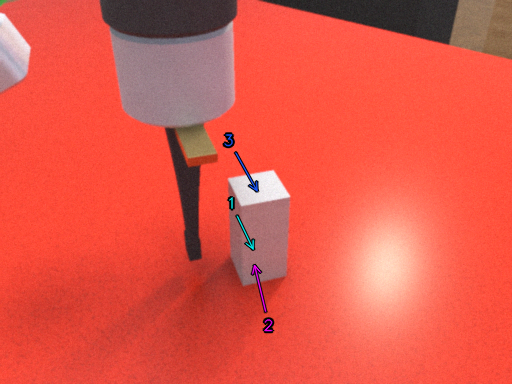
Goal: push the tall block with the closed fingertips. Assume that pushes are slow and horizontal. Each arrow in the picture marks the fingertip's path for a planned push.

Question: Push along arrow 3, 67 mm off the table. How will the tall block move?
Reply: It starts to tip over.
